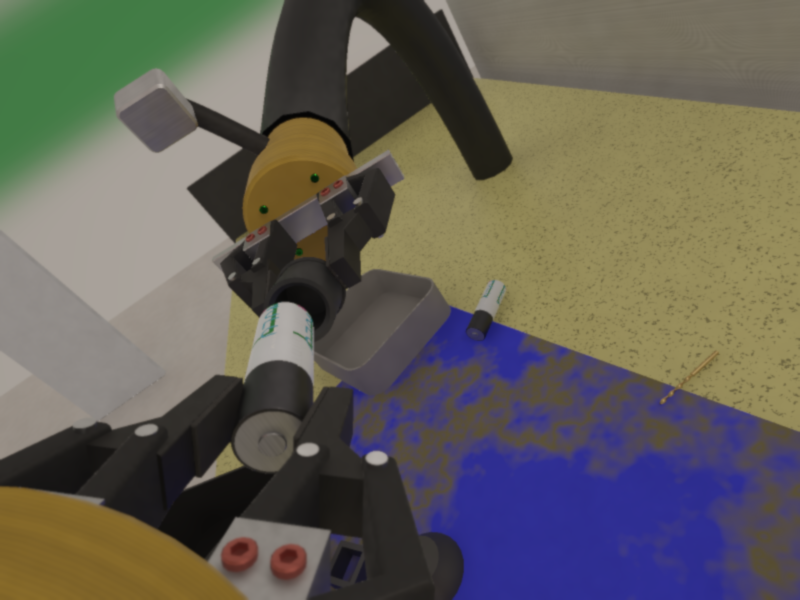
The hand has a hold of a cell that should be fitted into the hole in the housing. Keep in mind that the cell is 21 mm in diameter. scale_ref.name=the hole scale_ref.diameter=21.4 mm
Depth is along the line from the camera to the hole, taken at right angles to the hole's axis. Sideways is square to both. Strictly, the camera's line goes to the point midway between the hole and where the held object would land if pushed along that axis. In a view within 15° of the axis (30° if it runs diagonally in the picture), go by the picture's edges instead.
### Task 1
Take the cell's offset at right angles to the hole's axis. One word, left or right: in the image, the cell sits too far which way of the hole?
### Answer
left
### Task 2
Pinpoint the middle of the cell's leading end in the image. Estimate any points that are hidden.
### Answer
[285, 326]
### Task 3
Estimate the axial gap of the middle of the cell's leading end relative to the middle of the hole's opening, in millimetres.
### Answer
11.4 mm
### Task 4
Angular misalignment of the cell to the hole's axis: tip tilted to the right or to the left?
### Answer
Left
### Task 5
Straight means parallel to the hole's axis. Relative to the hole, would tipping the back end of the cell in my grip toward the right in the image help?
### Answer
No
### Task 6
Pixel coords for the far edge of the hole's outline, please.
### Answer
[287, 332]
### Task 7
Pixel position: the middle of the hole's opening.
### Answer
[299, 311]
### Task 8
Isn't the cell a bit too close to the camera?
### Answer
No
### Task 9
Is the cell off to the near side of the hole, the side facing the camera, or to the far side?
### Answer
far
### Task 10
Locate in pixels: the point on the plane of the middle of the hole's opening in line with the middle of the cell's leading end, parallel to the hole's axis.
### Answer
[292, 316]
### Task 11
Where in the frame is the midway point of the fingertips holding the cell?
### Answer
[283, 404]
